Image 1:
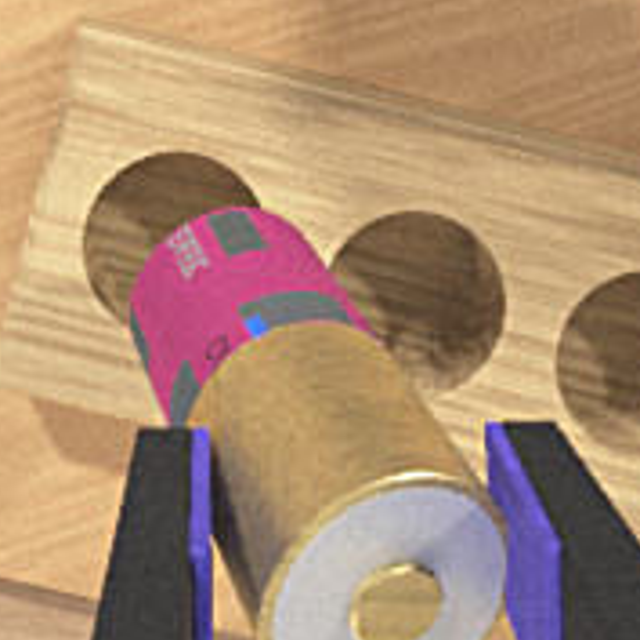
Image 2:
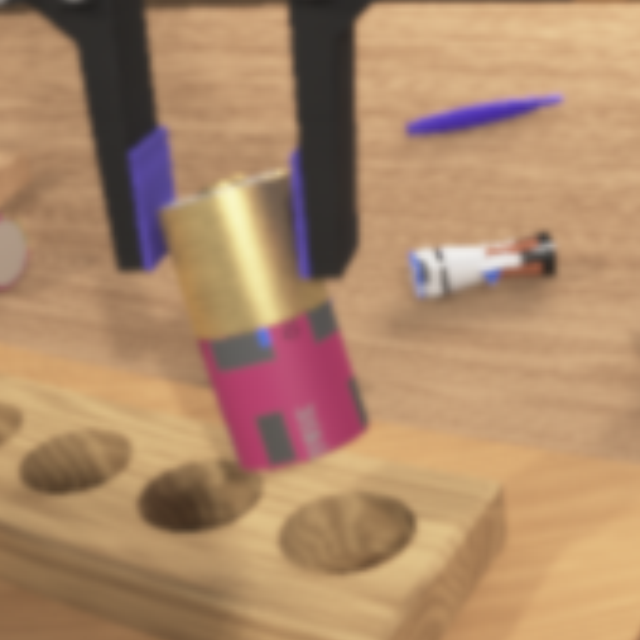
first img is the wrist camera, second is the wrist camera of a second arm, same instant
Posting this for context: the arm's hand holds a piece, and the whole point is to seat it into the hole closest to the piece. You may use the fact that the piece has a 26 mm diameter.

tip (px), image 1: (225, 299)
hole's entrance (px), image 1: (176, 245)
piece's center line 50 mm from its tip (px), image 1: (392, 600)
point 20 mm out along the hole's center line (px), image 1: (180, 294)
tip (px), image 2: (304, 445)
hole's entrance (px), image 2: (346, 530)
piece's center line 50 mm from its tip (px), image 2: (222, 188)
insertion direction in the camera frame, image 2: [0.10, 0.94, 0.34]
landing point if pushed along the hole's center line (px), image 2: (318, 526)
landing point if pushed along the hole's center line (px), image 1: (217, 252)

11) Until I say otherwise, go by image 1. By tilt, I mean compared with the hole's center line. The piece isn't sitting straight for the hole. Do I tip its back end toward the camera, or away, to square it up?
Toward

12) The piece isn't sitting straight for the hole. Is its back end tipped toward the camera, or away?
Away

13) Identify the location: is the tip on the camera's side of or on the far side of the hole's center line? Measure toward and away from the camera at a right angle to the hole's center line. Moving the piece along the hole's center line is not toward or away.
far side

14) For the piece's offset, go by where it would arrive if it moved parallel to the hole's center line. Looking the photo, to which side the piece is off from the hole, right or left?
Right
